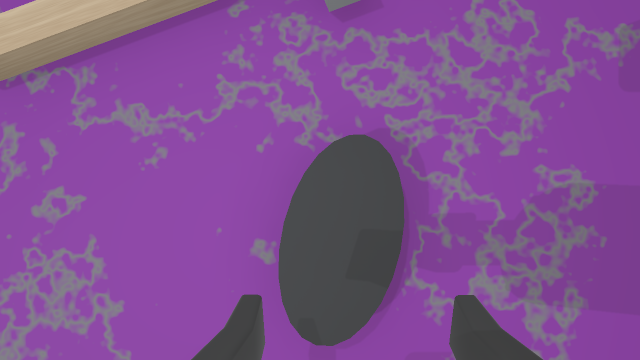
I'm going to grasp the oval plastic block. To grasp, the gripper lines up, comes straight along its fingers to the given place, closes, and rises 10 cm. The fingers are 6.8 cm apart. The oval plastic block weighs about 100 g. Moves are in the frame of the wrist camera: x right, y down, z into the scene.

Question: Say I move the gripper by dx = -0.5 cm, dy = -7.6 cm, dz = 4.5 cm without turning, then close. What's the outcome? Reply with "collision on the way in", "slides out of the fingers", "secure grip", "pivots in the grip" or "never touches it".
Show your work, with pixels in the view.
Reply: Open fingertips: (268, 130) and (407, 129)
Their height above the table: 3.7 cm
Way in: clear.
Between the pads: nothing. They close 1.2 cm short of it.
Answer: never touches it

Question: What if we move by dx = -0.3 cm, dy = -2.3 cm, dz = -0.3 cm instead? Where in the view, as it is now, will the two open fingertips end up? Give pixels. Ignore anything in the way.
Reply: (253, 261) and (446, 260)

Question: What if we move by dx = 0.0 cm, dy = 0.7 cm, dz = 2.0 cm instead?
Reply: (271, 320) and (434, 320)

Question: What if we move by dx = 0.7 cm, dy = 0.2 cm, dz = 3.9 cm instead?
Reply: (290, 293) and (435, 294)

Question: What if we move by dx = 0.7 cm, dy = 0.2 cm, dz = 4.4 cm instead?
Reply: (292, 288) and (432, 288)

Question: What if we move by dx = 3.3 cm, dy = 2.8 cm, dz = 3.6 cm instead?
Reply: (347, 350) and (494, 351)
